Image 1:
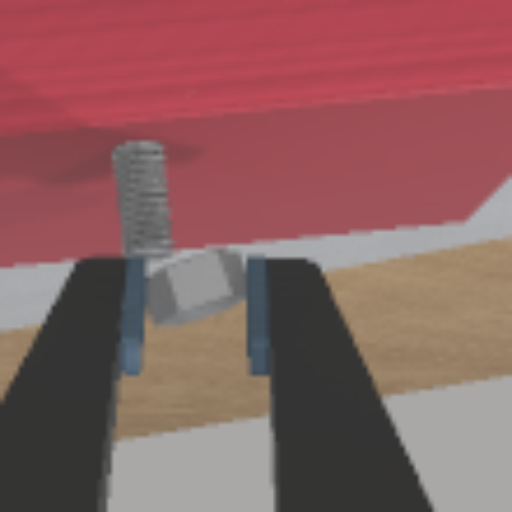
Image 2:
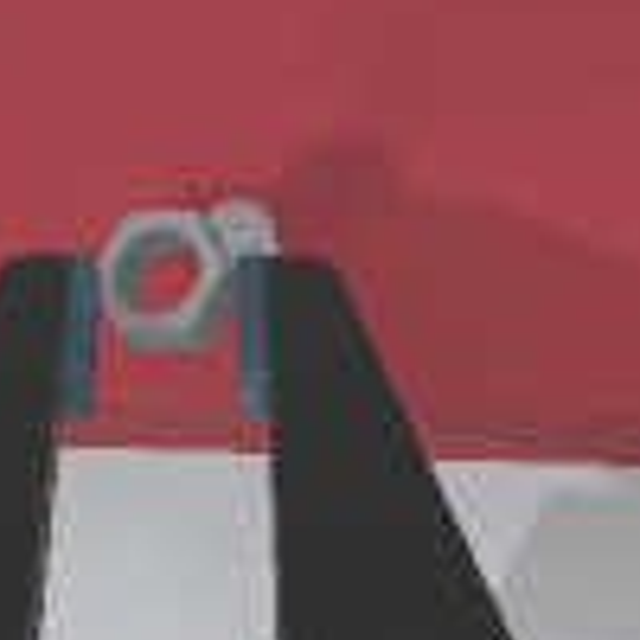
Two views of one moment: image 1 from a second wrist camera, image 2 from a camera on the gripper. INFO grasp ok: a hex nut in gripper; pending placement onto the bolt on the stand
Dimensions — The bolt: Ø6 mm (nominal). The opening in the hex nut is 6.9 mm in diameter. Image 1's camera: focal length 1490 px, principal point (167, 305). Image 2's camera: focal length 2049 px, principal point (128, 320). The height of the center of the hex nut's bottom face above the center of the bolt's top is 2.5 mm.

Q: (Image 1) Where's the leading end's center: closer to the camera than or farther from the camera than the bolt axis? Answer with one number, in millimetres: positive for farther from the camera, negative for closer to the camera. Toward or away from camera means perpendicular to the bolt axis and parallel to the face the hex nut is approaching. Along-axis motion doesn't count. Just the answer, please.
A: -5.6

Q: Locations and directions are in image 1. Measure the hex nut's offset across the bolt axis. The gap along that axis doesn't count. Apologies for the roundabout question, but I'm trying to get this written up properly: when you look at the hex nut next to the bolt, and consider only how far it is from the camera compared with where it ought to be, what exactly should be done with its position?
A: Move it farther from the camera
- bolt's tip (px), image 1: (149, 256)
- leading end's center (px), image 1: (189, 265)
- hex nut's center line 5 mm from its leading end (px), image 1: (203, 310)
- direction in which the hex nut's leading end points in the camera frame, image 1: [-0.31, -0.94, 0.15]
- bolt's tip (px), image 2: (237, 233)
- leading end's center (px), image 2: (179, 291)
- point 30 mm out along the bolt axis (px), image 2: (193, 81)
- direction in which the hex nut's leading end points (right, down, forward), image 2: [0.35, 0.29, 0.89]
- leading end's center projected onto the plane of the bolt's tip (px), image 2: (183, 301)
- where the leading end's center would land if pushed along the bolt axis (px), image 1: (186, 242)
